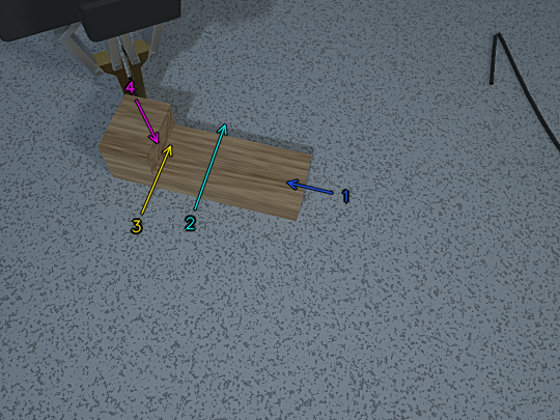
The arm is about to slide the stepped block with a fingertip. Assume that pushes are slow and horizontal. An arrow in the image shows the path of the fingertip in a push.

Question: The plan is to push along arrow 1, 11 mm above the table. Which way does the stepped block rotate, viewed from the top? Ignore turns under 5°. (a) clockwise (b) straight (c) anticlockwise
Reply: b
